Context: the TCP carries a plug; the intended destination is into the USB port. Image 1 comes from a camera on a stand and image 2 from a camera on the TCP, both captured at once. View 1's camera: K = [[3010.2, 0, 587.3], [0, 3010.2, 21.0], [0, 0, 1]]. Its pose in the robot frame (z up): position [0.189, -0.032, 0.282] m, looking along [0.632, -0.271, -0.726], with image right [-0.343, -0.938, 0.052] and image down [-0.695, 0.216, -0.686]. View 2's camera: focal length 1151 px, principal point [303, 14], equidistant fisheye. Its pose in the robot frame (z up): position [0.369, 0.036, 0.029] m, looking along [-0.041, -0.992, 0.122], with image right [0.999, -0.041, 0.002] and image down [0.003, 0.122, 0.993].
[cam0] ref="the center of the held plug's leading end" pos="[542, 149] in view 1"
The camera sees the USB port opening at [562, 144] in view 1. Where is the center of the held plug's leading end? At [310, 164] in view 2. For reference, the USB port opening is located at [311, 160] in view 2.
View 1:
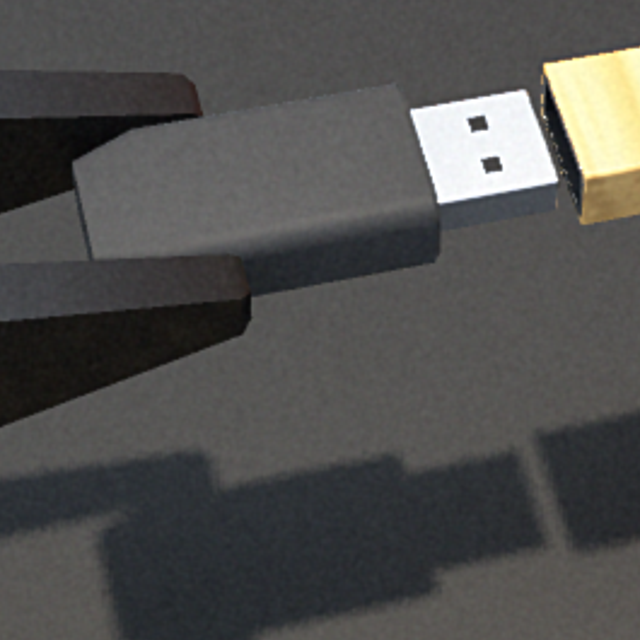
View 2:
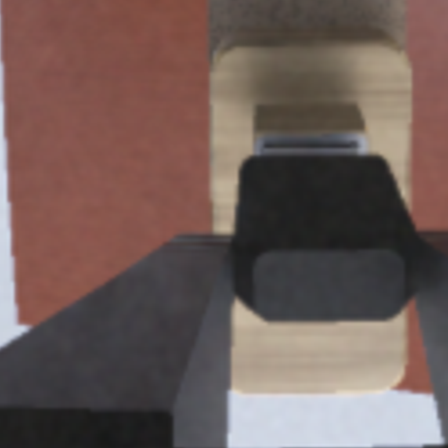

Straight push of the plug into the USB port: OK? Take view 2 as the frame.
Yes. It's lined up and straight, so push it straight in.
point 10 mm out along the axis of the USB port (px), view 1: [461, 162]
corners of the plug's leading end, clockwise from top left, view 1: [526, 88], [559, 180], [557, 211], [524, 118]
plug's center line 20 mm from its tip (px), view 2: [317, 210]
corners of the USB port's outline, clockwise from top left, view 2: [262, 142], [359, 141], [359, 178], [263, 179]
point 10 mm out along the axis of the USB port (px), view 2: [314, 181]
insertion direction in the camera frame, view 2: [-0.03, -0.12, 0.99]
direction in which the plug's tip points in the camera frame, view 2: [-0.03, -0.12, 0.99]
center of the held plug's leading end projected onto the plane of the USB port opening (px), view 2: [310, 160]
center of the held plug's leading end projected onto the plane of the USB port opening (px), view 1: [563, 145]

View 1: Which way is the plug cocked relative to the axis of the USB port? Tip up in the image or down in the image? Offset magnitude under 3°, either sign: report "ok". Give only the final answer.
ok

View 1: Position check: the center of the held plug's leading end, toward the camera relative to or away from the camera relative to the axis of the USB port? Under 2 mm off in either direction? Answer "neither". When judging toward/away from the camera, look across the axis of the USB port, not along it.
neither
